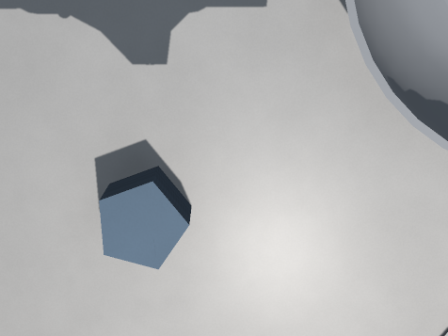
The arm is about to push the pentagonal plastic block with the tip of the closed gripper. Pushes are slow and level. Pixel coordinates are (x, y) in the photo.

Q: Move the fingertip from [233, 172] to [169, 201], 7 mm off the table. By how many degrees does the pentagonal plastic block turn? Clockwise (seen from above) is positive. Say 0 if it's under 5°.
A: 0

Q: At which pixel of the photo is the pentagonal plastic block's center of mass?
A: [144, 216]
